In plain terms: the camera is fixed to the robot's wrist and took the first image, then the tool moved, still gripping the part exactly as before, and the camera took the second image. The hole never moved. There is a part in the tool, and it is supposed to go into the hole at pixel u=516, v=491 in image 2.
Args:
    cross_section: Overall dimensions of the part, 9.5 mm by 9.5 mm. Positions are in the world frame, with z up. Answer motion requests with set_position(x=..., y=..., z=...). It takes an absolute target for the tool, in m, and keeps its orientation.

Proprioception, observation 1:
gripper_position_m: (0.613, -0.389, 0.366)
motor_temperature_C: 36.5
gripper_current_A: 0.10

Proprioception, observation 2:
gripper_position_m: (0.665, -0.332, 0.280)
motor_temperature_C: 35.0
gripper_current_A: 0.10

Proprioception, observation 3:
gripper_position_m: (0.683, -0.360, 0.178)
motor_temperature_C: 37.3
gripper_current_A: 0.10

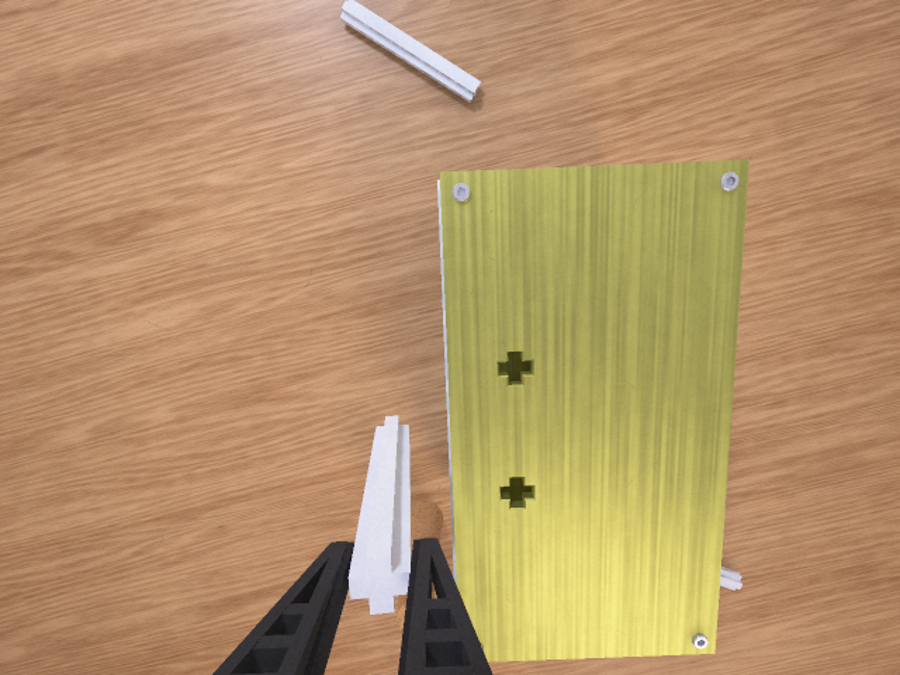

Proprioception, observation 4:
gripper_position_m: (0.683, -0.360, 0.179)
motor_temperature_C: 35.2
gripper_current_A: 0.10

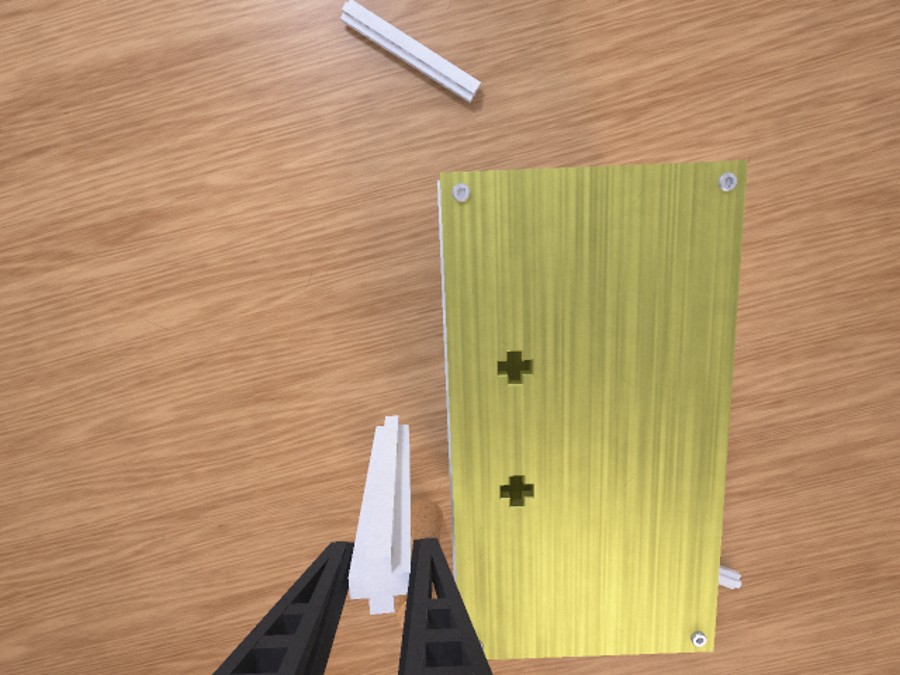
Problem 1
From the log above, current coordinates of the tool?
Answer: (0.683, -0.360, 0.179)
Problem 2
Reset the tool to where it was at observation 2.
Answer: set_position(x=0.665, y=-0.332, z=0.280)
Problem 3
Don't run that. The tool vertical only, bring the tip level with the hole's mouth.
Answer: set_position(x=0.683, y=-0.360, z=0.178)
